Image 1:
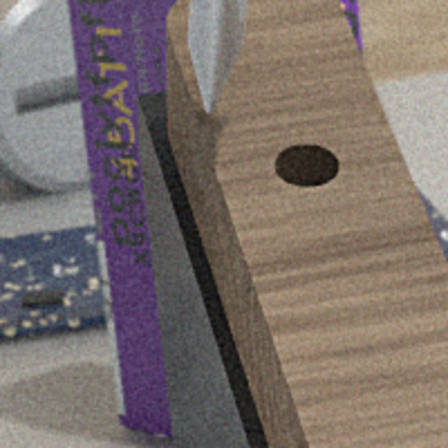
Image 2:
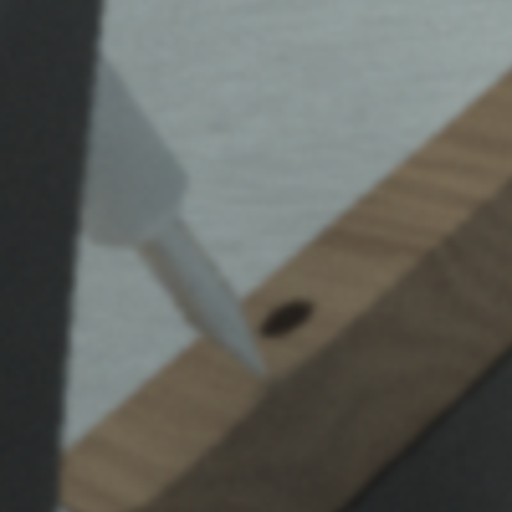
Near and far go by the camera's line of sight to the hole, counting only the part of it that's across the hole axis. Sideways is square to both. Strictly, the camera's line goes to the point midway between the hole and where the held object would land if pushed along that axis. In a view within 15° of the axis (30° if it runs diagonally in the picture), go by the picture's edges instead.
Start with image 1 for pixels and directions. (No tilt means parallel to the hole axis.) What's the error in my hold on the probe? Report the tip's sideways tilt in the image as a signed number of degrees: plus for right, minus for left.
-3°
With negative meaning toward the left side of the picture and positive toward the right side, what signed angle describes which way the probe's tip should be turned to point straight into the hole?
+3°
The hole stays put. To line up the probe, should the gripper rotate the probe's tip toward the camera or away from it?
Rotate the tip 4° away from the camera.
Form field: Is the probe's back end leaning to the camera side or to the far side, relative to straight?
The back end leans 4° to the far side.
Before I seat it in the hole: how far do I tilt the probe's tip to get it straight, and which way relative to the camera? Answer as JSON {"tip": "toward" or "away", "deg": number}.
{"tip": "away", "deg": 4}
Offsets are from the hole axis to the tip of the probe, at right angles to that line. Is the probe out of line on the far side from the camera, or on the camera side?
On the far side from the camera, 6.2 mm.
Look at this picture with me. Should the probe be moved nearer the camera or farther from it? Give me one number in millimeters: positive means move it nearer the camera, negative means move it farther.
+6.2 mm
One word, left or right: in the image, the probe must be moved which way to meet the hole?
right
